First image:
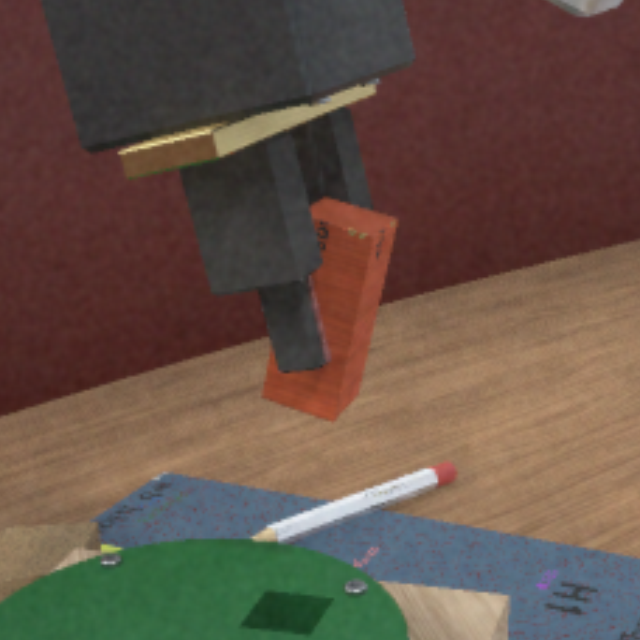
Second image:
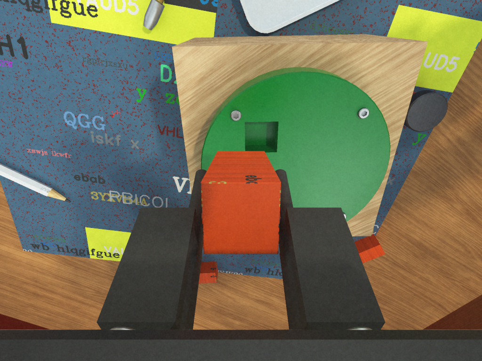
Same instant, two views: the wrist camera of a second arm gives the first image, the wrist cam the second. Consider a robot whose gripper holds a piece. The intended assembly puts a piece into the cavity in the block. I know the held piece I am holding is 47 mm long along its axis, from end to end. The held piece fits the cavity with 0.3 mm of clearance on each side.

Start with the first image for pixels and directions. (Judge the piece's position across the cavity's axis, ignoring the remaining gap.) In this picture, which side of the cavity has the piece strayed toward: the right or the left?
It has strayed toward the right.
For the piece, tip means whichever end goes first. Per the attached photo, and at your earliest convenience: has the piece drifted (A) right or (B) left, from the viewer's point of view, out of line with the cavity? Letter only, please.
A
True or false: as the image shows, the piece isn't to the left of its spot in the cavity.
True
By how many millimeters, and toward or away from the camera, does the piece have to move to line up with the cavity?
9 mm toward the camera.
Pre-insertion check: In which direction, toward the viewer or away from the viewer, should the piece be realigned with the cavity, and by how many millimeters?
Toward the viewer, 9 mm
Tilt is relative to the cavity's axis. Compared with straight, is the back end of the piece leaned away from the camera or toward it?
Toward the camera
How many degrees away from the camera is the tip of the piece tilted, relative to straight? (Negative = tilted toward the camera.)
6°
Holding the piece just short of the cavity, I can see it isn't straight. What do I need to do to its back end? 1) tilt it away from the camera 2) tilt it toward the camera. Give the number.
1
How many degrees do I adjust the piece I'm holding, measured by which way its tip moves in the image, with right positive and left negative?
14°
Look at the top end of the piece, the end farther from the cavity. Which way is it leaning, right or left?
Right
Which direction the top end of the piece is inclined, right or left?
It is inclined to the right.
